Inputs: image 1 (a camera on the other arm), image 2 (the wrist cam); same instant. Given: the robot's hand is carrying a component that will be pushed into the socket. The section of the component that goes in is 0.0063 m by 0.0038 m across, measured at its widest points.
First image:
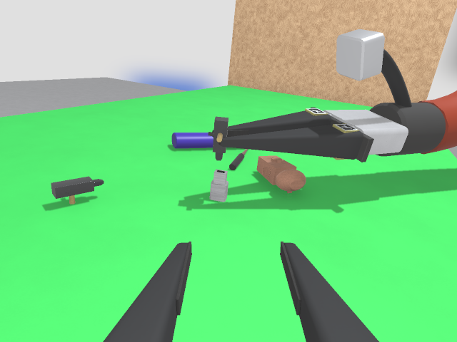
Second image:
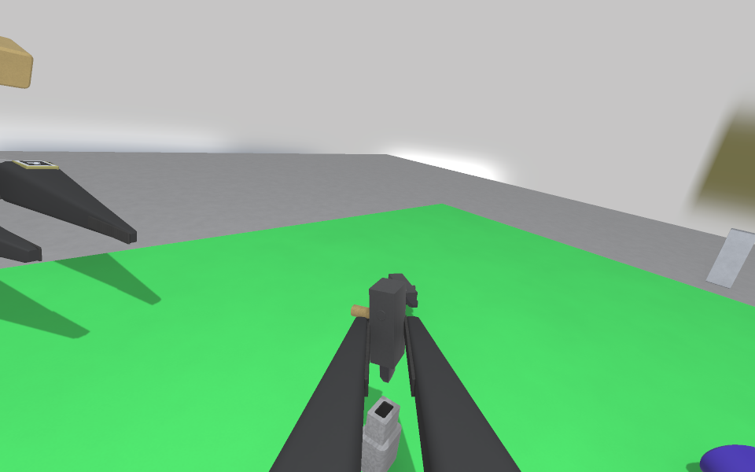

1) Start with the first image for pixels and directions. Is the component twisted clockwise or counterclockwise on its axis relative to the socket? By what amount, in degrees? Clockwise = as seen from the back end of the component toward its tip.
8° counterclockwise
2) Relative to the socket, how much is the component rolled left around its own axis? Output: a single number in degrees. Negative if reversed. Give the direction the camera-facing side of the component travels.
-8
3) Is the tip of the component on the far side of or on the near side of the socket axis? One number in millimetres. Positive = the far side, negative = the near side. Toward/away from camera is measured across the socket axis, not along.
-1.4
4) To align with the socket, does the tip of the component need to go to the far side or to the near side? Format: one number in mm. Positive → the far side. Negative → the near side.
1.4
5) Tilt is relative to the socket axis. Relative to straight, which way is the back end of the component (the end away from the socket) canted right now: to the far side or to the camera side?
Camera side
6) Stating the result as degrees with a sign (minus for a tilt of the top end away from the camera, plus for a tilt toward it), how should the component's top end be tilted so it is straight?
-8°
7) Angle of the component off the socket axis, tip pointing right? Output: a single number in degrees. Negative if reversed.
1
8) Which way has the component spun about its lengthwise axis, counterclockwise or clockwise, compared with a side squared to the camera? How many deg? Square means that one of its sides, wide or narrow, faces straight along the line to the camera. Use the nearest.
Can't tell exactly from this view: probably between 46° clockwise and 19° counterclockwise. A closer look or another angle would help.
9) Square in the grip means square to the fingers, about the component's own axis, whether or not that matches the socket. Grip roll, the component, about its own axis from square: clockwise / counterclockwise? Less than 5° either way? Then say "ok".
clockwise
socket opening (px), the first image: [220, 171]
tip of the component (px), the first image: [218, 160]
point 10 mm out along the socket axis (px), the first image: [222, 161]
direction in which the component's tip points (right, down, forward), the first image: [-0.08, 0.87, 0.49]
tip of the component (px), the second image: [387, 379]
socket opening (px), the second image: [384, 409]
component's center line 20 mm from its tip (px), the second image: [387, 332]
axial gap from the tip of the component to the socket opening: 11.2 mm
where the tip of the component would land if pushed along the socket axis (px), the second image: [383, 402]
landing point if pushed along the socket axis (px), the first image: [217, 171]
